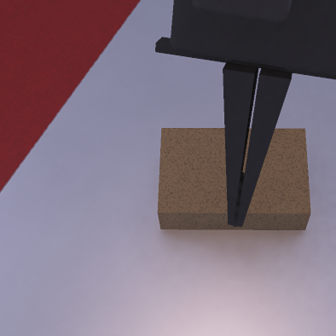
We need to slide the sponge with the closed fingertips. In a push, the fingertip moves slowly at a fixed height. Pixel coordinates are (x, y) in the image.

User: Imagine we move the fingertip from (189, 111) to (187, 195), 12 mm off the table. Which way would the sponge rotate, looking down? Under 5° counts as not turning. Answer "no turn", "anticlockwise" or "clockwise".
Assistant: anticlockwise
